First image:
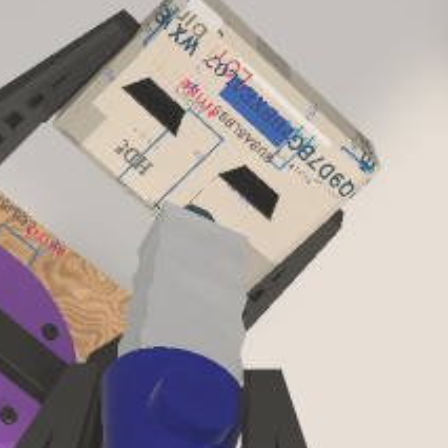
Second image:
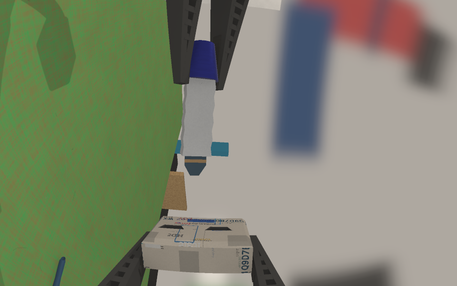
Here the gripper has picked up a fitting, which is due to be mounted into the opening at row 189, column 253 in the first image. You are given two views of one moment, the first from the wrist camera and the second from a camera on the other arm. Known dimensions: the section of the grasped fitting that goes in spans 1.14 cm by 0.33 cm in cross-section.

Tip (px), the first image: (197, 210)
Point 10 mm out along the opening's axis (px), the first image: (253, 210)
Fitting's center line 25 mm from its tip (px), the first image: (186, 293)
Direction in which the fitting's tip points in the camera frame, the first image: [-0.04, -0.29, 0.96]
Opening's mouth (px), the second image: (218, 228)
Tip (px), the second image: (194, 175)
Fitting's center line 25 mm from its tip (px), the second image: (196, 127)
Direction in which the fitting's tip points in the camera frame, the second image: [-0.07, 0.99, 0.09]
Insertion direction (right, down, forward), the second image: [-0.02, 1.00, 0.00]
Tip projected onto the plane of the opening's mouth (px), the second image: (194, 228)
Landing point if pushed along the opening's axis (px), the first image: (204, 147)
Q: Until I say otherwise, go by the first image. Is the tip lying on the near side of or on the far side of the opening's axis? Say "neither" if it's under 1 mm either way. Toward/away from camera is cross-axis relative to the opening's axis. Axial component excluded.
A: Near side
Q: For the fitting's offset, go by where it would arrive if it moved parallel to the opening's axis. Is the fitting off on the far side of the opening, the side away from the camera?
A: No
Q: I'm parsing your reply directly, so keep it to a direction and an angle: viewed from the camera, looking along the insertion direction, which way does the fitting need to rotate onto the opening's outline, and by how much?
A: clockwise 17°
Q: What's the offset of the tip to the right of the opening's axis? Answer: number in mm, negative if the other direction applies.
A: -10.1
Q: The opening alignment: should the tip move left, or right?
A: Right
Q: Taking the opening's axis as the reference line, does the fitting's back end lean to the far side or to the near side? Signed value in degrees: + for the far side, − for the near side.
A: 6
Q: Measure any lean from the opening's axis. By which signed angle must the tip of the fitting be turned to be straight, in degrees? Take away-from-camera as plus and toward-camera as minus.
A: +6°
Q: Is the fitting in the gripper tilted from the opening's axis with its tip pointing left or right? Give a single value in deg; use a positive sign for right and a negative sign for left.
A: 1
